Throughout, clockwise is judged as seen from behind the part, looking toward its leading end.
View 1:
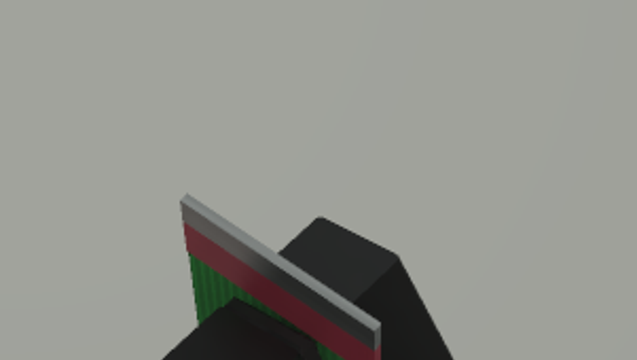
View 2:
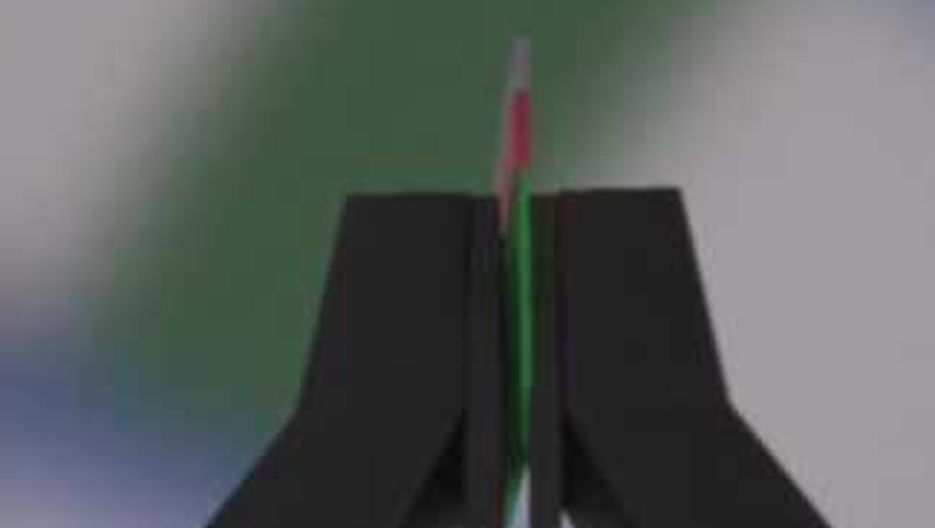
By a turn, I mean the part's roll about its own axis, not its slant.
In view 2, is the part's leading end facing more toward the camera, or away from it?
Away

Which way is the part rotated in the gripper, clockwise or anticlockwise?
Clockwise
